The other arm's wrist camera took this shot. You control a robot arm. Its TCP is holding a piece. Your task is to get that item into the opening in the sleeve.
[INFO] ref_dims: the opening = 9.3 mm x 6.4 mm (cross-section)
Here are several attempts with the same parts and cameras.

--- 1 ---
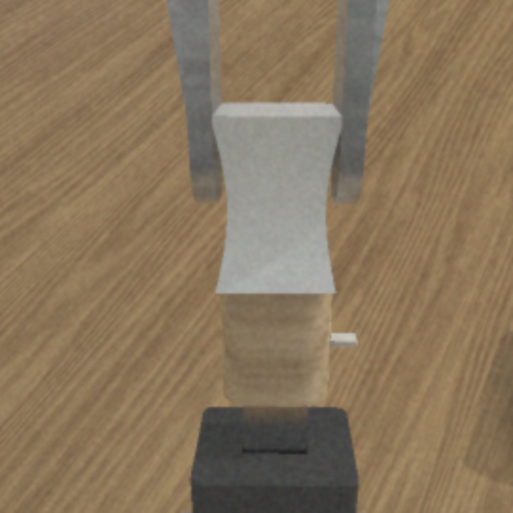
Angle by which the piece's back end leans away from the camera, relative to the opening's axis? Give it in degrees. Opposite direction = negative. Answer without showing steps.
0

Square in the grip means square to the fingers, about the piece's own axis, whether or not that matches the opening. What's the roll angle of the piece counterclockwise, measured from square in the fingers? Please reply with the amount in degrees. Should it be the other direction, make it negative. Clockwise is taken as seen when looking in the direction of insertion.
0

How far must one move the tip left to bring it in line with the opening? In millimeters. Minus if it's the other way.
0.0

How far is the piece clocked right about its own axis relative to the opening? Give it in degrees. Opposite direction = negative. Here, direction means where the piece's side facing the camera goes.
0
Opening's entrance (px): [274, 440]
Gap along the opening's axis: 0.4 mm

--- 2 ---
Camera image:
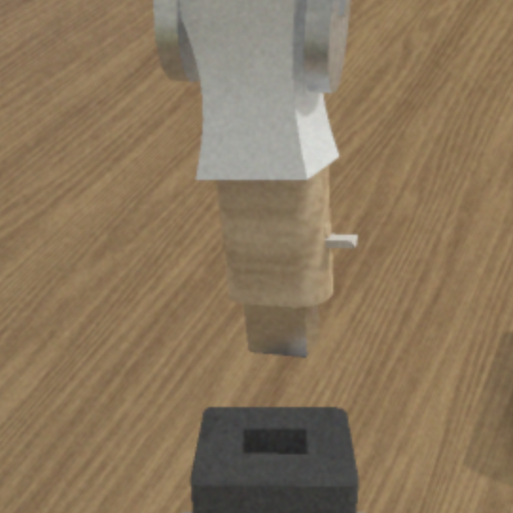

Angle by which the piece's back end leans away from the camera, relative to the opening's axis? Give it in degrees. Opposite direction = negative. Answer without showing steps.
0

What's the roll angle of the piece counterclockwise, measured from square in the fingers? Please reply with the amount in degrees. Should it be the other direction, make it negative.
-6

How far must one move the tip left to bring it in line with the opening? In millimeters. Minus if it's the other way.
+1.3

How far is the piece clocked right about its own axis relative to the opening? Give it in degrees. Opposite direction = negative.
-20
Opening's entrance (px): [274, 440]
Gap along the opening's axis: 12.9 mm

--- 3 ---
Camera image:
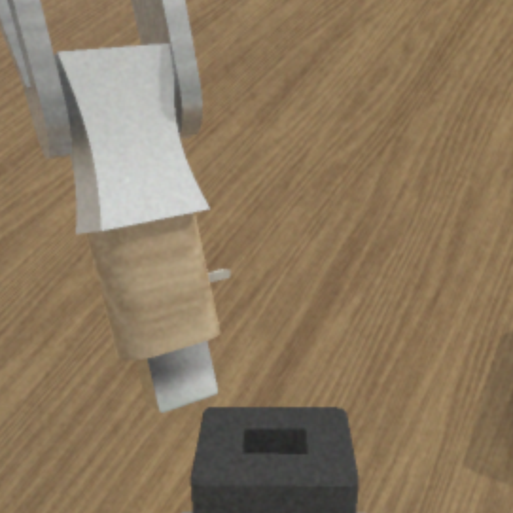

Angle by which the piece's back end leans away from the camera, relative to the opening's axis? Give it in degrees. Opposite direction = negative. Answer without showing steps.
+13

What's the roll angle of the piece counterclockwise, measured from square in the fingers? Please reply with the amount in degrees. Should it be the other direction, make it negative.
+5

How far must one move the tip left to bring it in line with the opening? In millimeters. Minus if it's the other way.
-13.0

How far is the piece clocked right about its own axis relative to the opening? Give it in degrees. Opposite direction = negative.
+31
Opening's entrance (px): [274, 440]
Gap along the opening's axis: 6.6 mm

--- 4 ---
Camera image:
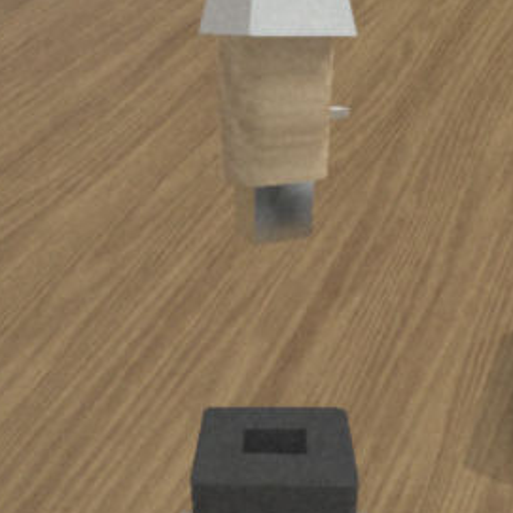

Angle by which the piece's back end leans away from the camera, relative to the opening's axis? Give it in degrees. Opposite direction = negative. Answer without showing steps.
-1

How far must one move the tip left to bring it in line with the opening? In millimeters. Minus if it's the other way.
-0.4

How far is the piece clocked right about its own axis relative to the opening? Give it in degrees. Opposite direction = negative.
+29
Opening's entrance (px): [274, 440]
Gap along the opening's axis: 28.0 mm

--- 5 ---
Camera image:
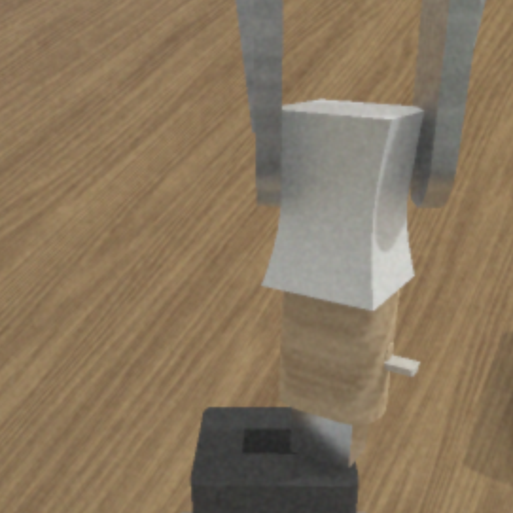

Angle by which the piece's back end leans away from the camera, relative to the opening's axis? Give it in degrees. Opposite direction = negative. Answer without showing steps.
0

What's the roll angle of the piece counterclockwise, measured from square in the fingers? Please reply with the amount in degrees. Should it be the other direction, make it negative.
-30

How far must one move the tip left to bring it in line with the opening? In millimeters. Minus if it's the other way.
+7.6

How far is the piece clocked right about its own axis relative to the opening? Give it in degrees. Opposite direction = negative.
-30
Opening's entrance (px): [274, 440]
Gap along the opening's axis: 0.9 mm

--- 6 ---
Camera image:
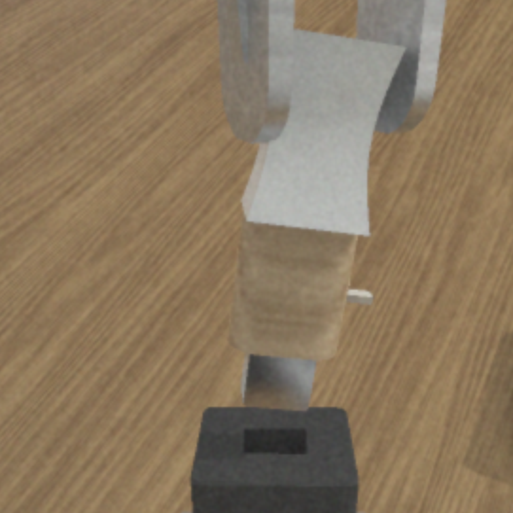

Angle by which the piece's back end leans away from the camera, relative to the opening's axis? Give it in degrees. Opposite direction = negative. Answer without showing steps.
+4

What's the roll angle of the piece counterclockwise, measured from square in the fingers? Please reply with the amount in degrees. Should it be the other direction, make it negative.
-21

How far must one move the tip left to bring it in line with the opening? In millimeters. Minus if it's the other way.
-0.3

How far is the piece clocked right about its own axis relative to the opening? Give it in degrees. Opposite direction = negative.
+5
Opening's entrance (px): [274, 440]
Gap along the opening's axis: 8.1 mm

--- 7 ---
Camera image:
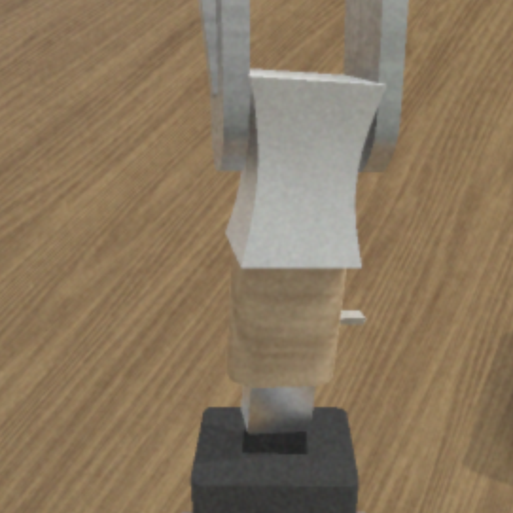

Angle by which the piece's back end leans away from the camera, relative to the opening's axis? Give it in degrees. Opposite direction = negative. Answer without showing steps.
0

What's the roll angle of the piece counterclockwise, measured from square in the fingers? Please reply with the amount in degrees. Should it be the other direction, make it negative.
0

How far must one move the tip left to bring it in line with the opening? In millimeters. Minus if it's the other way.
0.0

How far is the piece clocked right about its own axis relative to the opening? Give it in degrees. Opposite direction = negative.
+11
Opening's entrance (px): [274, 440]
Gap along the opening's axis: 4.1 mm

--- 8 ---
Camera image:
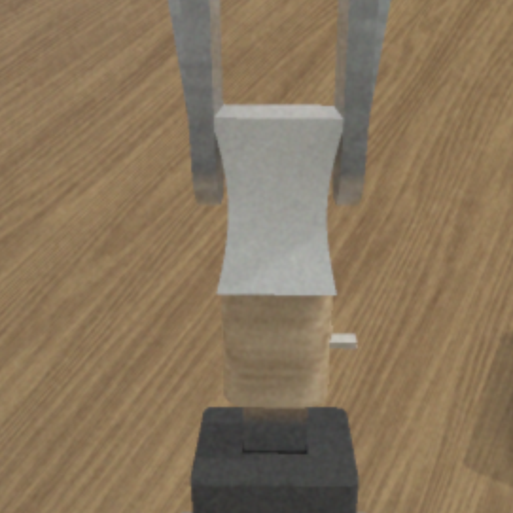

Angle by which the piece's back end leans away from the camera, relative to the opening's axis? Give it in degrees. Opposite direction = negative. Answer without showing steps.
0

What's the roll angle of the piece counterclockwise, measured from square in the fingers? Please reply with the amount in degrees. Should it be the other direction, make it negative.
0

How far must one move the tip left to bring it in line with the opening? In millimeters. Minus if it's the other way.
0.0

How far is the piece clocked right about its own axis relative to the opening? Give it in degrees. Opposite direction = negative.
0
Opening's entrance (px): [274, 440]
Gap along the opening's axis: 0.2 mm
